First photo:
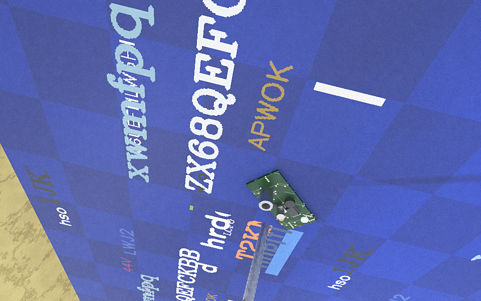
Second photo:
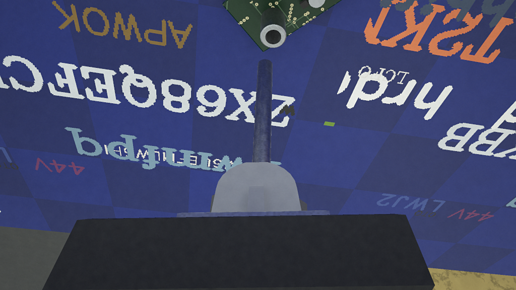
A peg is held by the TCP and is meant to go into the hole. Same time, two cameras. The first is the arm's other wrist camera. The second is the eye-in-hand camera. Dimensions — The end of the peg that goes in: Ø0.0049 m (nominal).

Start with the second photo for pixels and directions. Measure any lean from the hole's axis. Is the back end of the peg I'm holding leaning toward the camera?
No.

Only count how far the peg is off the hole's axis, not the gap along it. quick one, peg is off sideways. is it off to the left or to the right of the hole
to the left

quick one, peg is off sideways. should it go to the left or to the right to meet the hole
to the right

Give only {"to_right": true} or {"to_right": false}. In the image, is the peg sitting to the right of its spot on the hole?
{"to_right": false}
